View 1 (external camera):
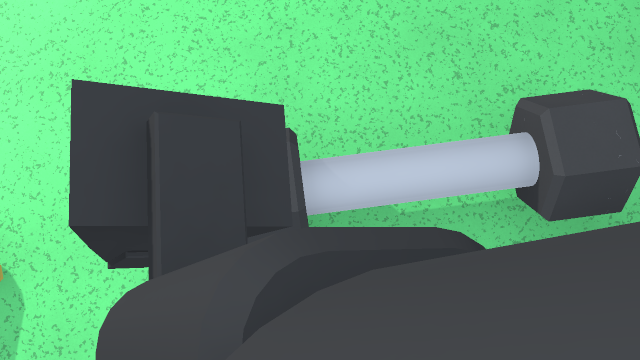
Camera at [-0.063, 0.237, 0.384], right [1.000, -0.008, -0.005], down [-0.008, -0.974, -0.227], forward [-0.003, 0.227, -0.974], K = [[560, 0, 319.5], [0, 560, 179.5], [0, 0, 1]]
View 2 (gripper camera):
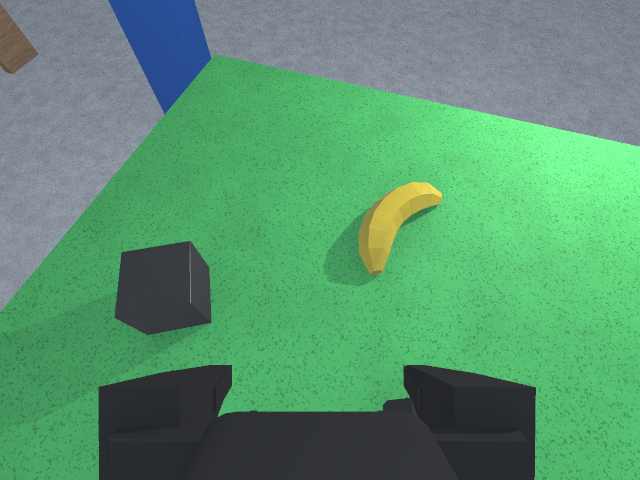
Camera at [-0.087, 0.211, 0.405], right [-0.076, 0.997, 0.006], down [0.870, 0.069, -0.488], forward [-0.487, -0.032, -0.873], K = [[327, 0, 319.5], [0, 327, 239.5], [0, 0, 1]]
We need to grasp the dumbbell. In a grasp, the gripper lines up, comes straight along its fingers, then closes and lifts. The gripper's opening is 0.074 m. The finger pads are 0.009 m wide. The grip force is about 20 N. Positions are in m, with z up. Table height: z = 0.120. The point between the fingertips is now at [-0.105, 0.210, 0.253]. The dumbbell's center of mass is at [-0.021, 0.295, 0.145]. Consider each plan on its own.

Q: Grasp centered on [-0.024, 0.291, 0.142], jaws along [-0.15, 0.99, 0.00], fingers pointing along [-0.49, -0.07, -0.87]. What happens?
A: It's held firmly, and lifts cleanly.

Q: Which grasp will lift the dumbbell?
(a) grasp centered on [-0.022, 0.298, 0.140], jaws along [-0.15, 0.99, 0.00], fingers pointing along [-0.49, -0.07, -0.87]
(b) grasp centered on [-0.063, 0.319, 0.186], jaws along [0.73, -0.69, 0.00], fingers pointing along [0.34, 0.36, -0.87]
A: (a)
